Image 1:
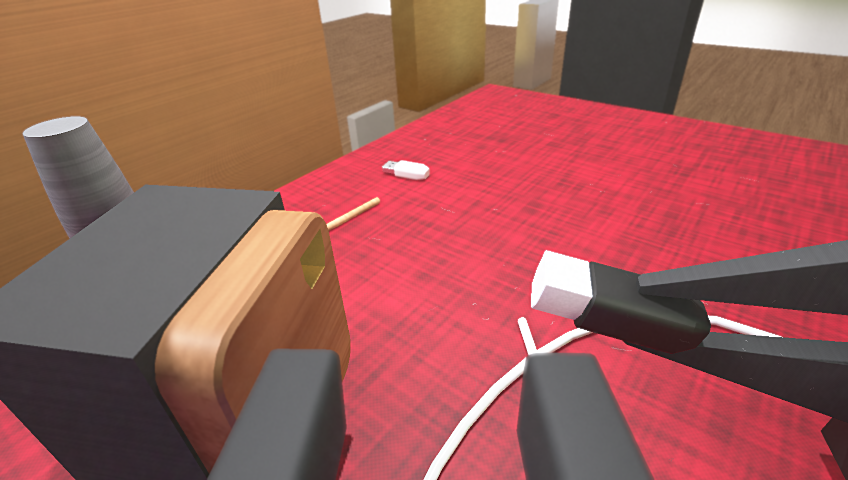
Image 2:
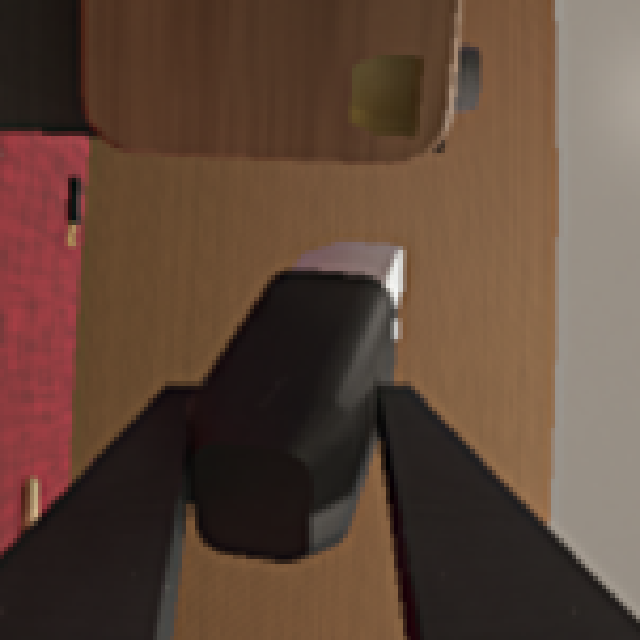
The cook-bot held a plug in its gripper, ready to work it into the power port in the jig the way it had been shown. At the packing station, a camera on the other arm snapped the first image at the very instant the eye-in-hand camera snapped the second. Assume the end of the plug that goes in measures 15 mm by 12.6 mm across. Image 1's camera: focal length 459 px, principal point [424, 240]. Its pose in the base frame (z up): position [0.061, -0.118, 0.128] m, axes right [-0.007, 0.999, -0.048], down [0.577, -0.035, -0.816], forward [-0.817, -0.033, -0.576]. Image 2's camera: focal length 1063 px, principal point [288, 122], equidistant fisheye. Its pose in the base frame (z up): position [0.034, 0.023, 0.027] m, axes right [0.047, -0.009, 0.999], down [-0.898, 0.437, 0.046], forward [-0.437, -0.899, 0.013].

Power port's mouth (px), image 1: [314, 260]
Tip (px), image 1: [538, 281]
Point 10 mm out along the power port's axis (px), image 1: [347, 263]
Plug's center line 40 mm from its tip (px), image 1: [670, 317]
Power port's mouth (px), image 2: [386, 95]
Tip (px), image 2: [350, 295]
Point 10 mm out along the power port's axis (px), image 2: [391, 109]
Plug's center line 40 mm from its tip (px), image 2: [273, 459]
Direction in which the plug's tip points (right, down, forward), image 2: [0.23, -0.24, 0.94]
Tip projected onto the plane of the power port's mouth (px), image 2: [331, 145]
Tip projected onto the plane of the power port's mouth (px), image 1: [331, 265]
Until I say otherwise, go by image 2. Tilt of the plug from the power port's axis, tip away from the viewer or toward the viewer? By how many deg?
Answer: Away, 5 degrees
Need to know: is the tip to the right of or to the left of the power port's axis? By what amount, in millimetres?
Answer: Left, 12 mm
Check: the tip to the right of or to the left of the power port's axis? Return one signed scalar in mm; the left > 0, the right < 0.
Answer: 12
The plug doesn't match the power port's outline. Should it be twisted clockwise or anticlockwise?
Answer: clockwise
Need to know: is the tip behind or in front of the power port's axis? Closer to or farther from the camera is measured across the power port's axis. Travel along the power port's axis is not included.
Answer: Behind
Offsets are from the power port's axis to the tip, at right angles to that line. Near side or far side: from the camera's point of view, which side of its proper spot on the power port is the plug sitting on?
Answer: Far side
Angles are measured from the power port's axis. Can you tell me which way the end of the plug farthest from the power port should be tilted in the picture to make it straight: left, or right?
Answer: Right
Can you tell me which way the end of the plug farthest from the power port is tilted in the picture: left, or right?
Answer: Left
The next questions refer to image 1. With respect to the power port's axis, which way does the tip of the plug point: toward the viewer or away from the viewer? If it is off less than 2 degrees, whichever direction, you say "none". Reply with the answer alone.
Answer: Toward
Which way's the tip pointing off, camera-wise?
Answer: Toward the camera.
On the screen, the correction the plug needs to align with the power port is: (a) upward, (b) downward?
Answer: (a) upward
